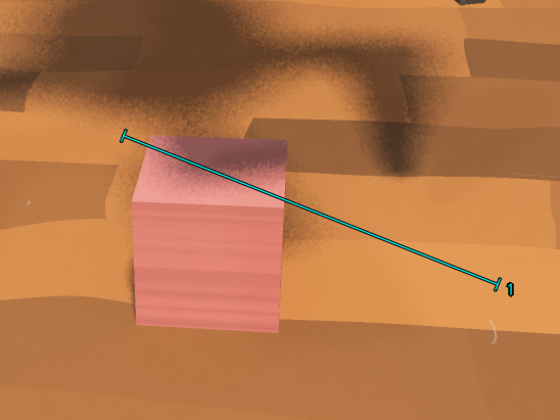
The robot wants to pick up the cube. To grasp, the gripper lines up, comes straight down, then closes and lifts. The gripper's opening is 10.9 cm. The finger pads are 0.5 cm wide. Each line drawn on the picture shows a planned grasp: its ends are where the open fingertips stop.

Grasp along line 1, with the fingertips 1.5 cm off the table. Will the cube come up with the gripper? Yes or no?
No
